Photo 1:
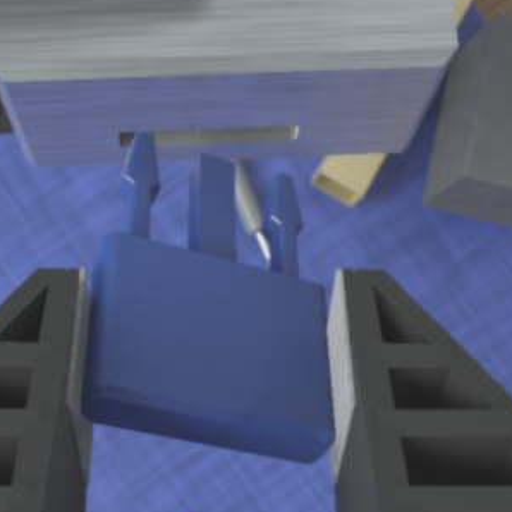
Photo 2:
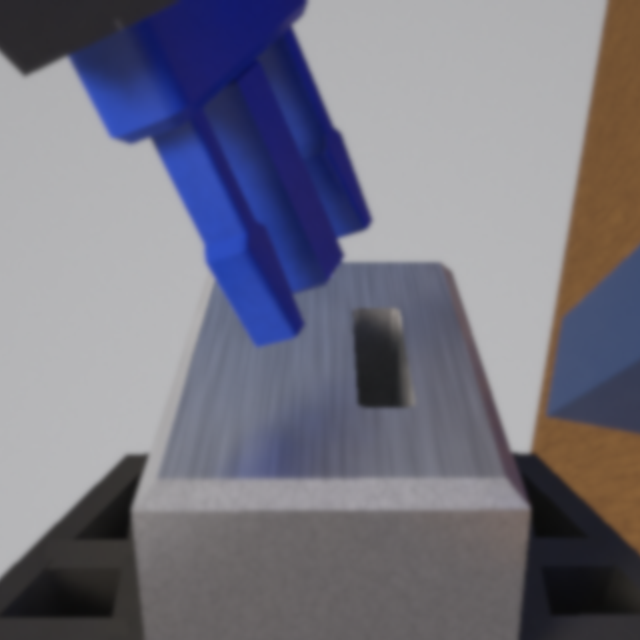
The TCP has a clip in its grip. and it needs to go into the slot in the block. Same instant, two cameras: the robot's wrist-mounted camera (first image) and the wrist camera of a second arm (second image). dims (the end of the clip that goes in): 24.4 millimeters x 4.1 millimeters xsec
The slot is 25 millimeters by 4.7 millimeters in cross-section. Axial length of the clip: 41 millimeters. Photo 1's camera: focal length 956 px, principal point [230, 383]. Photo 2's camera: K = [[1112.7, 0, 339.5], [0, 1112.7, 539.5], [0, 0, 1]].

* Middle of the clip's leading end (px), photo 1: [212, 165]
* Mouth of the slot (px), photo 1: [208, 136]
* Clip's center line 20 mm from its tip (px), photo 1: [211, 281]
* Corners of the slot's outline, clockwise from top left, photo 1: [117, 132], [299, 125], [295, 140], [120, 147]
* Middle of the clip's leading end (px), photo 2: [318, 279]
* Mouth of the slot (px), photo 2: [380, 352]
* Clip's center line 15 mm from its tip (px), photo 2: [243, 114]
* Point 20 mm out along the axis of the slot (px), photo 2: [385, 119]
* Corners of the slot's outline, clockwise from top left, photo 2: [351, 308], [399, 307], [416, 407], [357, 407]
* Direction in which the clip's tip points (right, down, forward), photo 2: [0.39, 0.76, 0.51]
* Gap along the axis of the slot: 6.8 mm
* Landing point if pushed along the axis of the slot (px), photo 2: [319, 352]
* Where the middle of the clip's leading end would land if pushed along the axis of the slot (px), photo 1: [209, 117]
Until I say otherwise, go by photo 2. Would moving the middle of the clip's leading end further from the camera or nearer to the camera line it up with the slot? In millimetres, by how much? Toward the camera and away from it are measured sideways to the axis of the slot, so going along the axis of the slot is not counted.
0.1 mm further
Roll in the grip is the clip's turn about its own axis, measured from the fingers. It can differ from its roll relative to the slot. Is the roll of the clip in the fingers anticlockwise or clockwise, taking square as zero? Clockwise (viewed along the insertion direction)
Clockwise
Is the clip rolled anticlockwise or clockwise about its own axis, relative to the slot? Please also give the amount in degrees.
20.5° clockwise
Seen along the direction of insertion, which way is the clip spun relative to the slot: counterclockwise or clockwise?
It's spun clockwise.
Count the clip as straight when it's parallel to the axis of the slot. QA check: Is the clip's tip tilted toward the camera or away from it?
The tip is tilted 4.0° away from the camera.
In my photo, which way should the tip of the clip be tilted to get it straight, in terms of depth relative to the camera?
Toward the camera
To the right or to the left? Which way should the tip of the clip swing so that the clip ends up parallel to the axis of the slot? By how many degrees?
23.1° left
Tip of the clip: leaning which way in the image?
Right
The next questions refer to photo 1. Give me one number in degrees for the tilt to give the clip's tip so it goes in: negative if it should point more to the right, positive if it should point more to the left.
+2.4°
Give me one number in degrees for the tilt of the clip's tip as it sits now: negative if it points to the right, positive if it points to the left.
-2.4°
